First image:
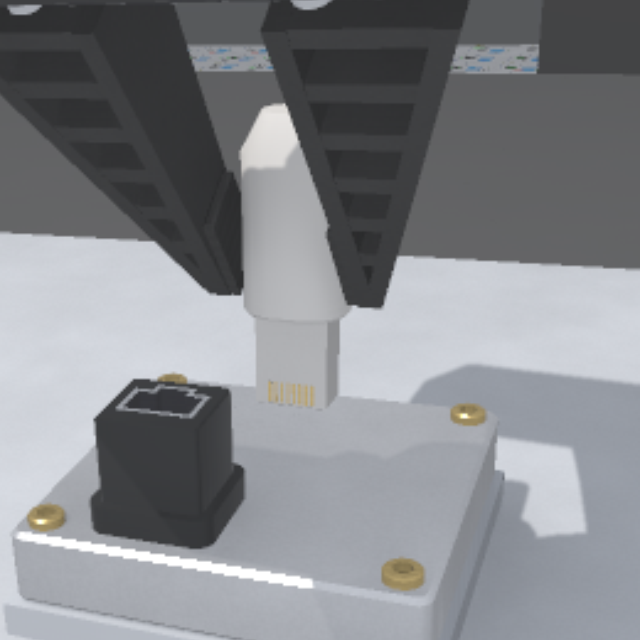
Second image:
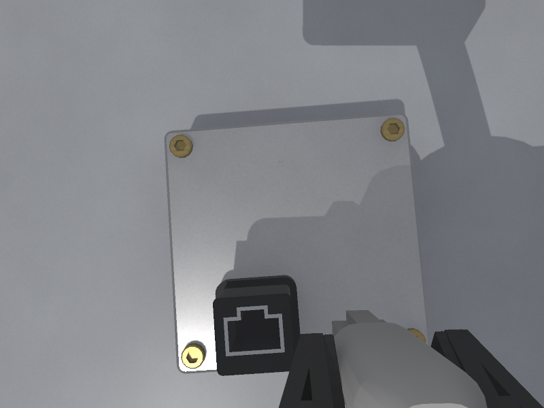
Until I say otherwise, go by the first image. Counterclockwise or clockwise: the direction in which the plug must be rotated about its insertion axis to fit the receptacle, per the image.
counterclockwise
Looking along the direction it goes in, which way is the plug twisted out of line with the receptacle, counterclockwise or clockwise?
It's twisted 2° clockwise out of line.
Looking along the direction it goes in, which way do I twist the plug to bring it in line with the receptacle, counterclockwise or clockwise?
Twist it 2° counterclockwise.
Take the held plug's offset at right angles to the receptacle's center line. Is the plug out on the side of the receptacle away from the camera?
No
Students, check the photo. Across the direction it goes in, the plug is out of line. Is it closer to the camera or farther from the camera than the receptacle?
Closer
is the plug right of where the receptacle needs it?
yes
